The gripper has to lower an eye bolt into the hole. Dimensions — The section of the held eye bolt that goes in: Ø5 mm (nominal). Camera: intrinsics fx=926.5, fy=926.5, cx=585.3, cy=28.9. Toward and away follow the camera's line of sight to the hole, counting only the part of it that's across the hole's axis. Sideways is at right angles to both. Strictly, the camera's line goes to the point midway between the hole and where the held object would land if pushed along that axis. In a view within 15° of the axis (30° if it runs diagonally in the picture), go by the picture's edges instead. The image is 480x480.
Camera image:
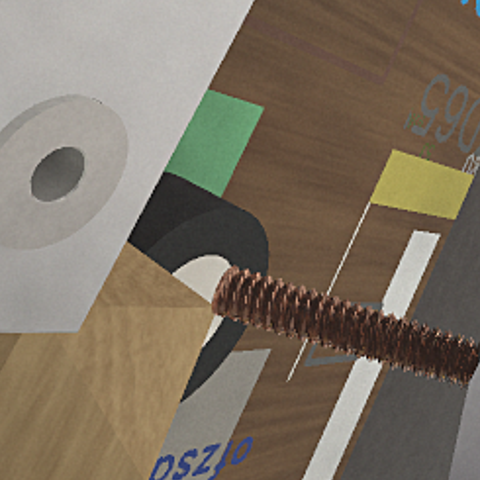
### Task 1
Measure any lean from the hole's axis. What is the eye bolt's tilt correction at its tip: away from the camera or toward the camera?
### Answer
The tip needs 15° away from the camera.
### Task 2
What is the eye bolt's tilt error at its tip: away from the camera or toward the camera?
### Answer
The tip is off by 15° toward the camera.
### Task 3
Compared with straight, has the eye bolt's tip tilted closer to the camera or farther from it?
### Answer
Closer to the camera.
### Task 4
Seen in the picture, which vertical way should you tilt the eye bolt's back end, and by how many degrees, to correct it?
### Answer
Down, 12°
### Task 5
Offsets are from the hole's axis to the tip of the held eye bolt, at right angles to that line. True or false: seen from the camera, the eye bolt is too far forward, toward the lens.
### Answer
False
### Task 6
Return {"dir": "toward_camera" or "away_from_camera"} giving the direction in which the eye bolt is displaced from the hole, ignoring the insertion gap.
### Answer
{"dir": "away_from_camera"}
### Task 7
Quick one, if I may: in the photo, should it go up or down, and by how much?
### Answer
Up, 2 mm
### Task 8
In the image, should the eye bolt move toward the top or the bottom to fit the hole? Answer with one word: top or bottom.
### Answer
top
